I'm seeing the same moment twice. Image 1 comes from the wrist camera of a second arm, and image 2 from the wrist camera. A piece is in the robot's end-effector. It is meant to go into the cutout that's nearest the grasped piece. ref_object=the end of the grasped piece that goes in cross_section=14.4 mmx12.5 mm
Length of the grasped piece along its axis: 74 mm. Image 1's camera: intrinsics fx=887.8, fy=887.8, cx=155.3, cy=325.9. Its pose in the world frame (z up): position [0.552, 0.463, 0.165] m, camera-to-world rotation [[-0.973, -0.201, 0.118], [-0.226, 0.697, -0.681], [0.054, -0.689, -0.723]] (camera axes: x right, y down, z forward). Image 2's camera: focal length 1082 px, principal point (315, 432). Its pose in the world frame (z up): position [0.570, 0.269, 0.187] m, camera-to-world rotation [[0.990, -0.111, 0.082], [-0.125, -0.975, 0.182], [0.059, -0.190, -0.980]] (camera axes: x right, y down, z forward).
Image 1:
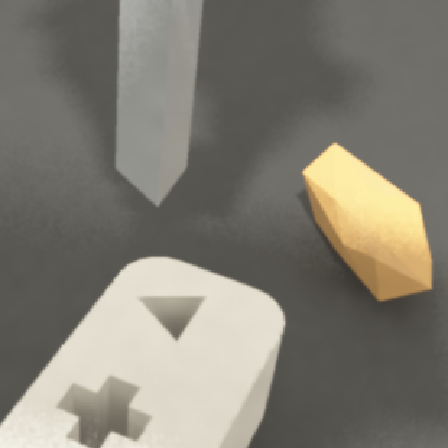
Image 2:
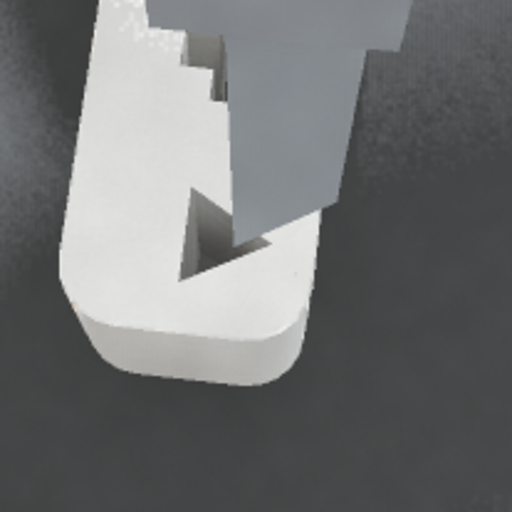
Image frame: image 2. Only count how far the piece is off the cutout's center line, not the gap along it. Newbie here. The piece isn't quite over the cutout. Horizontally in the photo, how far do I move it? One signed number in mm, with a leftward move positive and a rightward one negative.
+8.0 mm

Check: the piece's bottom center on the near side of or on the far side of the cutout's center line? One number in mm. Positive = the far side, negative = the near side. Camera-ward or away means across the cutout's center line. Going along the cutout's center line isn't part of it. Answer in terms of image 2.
-5.7

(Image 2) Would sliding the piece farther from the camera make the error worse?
No

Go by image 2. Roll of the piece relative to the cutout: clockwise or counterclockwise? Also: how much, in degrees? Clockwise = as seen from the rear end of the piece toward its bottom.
2 deg counterclockwise

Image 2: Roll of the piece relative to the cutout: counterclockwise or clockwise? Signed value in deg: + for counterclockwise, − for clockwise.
2

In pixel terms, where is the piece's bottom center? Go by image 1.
(153, 180)

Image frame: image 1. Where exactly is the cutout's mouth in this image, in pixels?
(173, 311)

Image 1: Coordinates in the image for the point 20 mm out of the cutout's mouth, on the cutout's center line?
(180, 240)

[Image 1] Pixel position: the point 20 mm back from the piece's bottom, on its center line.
(159, 91)

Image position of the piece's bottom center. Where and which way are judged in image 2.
(271, 196)

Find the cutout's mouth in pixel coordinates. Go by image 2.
(214, 237)

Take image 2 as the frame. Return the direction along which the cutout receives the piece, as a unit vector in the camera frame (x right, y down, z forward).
[-0.06, 0.19, 0.98]

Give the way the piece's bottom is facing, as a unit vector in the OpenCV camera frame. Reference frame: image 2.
[-0.06, 0.19, 0.98]

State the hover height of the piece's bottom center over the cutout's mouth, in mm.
28.5

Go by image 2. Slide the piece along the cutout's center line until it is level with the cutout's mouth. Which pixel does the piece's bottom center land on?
(267, 272)

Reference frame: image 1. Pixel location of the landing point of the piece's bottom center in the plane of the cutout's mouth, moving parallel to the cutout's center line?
(146, 284)
